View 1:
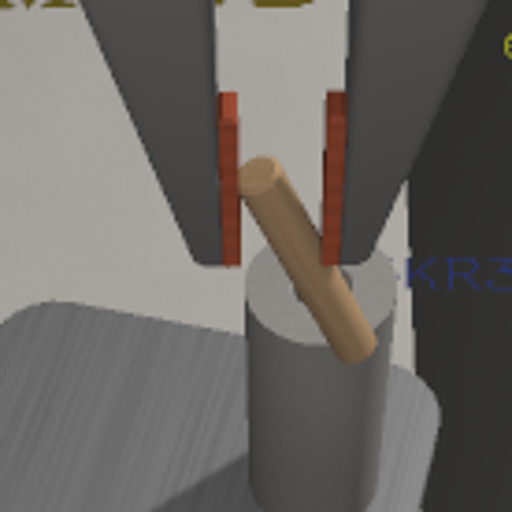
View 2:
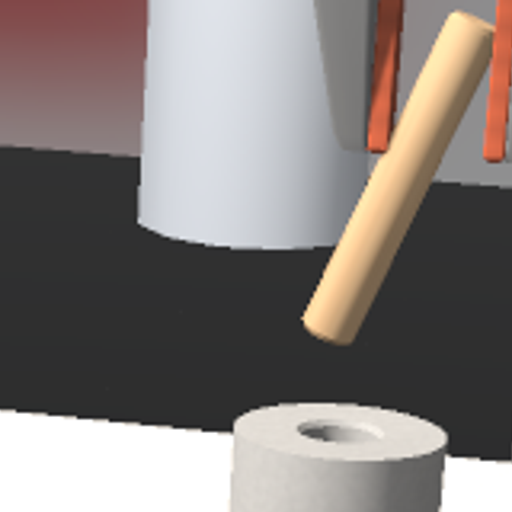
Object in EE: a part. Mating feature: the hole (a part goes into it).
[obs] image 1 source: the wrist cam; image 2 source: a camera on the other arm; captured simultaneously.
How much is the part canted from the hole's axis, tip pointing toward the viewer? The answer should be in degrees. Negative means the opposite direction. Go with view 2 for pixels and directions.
-2

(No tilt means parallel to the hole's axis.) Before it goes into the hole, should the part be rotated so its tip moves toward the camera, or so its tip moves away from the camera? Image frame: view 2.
It should be rotated so its tip moves toward the camera.

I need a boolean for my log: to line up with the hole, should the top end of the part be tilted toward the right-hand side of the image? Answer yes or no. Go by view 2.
no

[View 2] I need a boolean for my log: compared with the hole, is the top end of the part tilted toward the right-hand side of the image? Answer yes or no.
yes

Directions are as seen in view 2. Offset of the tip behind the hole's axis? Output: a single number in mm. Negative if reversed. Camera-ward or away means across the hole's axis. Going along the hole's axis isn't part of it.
14.0
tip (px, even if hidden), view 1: x=356, y=347
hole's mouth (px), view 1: x=320, y=284
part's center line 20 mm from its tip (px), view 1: x=294, y=239
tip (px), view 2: x=325, y=334
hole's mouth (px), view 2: x=340, y=431
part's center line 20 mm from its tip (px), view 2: x=422, y=134
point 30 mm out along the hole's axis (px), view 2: x=366, y=82
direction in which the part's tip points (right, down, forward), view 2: [-0.39, 0.83, 0.40]
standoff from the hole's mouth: 5.1 mm
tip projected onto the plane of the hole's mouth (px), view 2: x=321, y=389
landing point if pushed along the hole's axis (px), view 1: x=354, y=375

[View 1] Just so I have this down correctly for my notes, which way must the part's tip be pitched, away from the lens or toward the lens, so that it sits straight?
Toward

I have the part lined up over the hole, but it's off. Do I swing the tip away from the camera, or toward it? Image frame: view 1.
Toward the camera.

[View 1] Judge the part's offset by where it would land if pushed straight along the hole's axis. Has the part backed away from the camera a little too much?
No
